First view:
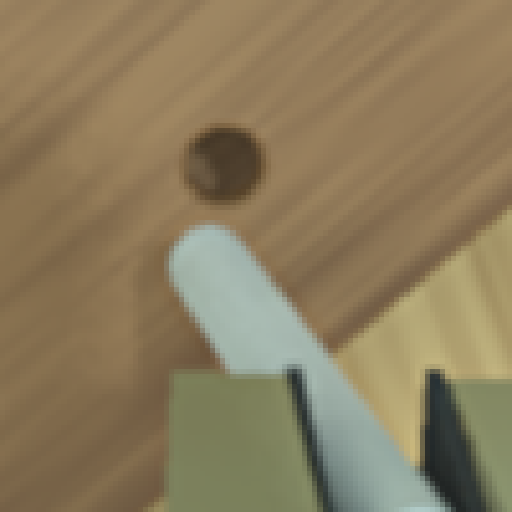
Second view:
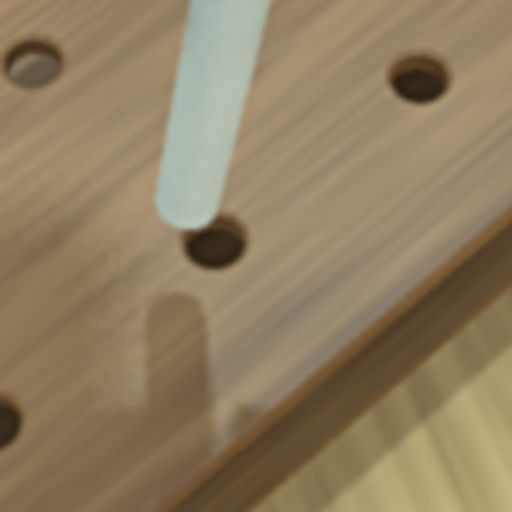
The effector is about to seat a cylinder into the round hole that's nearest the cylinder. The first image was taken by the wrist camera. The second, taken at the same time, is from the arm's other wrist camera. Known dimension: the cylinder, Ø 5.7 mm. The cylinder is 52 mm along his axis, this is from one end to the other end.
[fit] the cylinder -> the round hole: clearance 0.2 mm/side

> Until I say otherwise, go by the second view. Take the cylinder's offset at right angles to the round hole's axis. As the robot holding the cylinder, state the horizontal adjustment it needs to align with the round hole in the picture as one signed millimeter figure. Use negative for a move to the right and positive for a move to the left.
-2 mm
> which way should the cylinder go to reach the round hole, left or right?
right
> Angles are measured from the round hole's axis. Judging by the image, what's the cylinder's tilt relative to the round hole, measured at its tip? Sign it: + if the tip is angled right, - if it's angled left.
-8°
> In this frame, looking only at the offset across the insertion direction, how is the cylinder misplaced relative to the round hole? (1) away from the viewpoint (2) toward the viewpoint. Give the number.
2
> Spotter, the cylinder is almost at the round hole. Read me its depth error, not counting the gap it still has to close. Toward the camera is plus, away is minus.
+3 mm
